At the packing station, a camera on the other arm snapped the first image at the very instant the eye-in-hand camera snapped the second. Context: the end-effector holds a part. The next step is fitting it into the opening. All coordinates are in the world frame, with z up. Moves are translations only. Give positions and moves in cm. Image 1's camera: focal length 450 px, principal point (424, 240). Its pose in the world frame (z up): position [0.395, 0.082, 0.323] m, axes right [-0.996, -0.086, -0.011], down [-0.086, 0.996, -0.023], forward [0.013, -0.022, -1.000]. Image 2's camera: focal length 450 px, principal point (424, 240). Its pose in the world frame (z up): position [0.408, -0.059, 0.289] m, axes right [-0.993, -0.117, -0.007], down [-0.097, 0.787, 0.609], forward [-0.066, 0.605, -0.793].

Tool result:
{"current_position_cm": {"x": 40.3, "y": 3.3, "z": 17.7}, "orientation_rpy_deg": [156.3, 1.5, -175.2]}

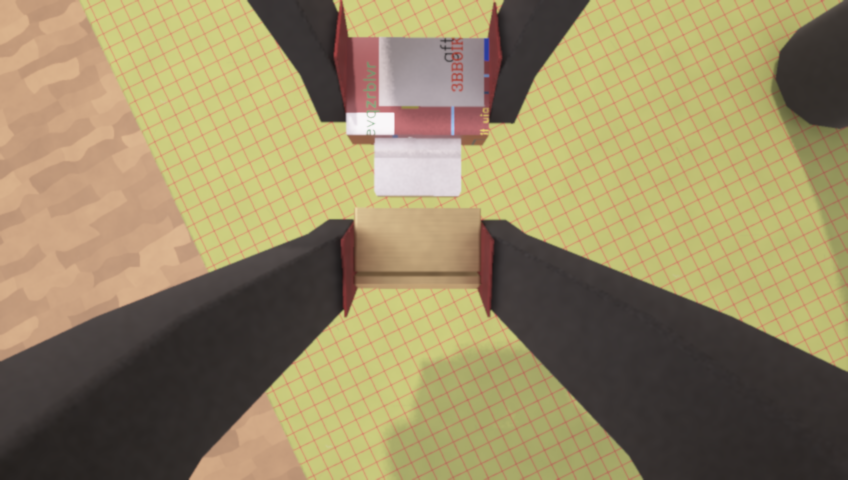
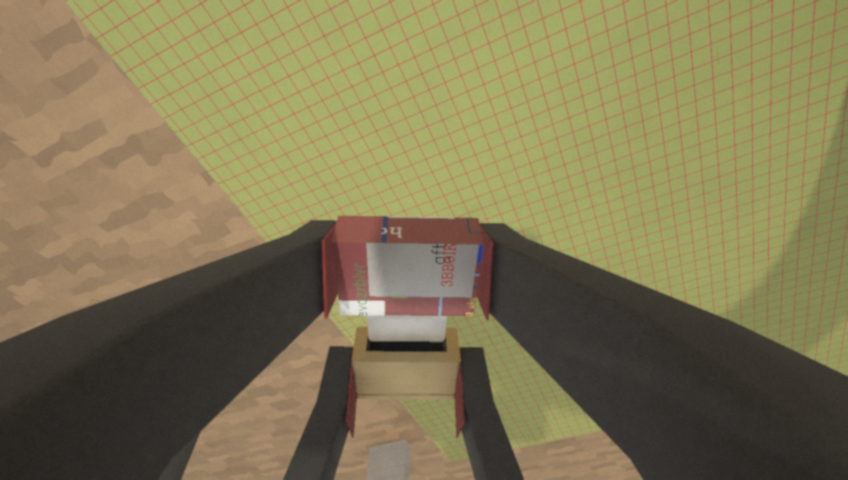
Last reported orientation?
[156.3, 1.5, -175.2]
